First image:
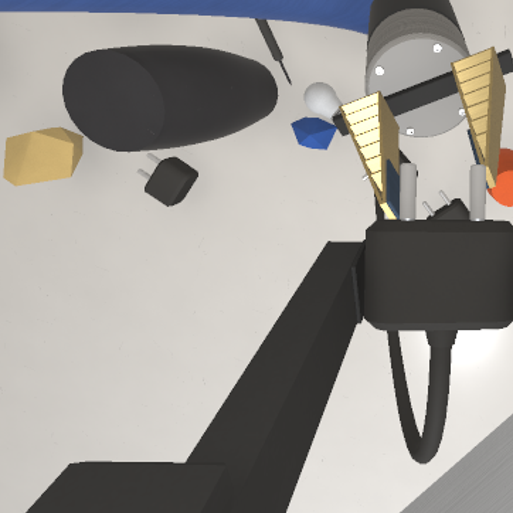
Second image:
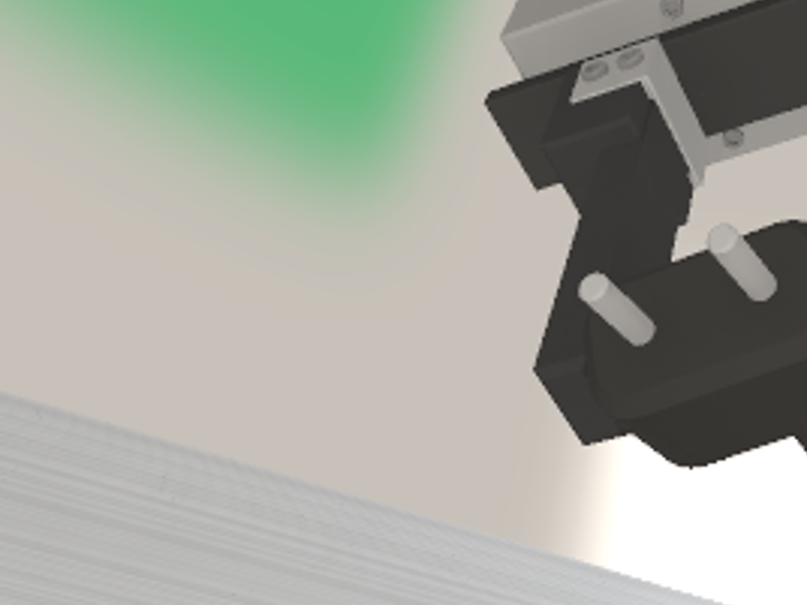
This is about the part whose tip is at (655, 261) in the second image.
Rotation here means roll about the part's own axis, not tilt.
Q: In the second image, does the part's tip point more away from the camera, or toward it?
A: toward
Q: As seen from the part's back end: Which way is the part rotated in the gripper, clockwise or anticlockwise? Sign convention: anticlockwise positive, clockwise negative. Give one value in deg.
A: -5
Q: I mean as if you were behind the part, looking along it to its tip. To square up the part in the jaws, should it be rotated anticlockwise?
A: yes
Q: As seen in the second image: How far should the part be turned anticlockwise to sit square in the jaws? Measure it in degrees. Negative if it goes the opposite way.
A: -5
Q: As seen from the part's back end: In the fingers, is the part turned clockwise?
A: yes
